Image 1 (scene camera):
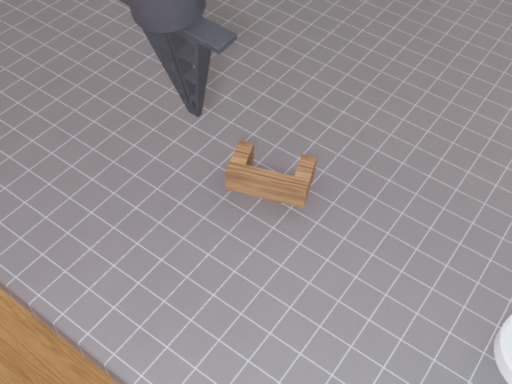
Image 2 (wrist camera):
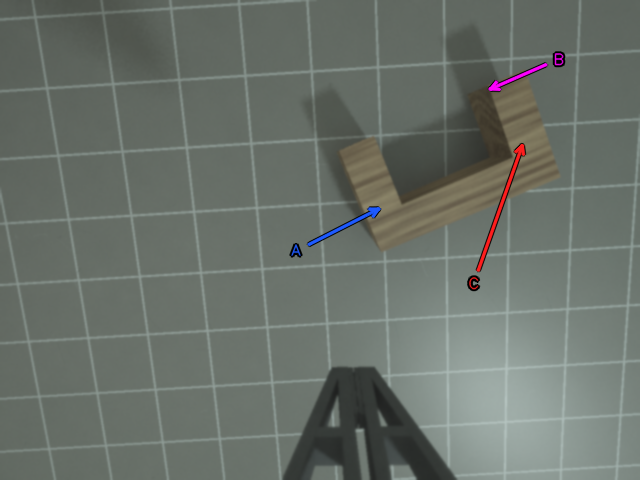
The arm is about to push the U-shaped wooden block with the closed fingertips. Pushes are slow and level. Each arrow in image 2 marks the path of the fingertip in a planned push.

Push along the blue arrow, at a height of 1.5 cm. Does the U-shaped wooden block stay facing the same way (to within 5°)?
Yes.
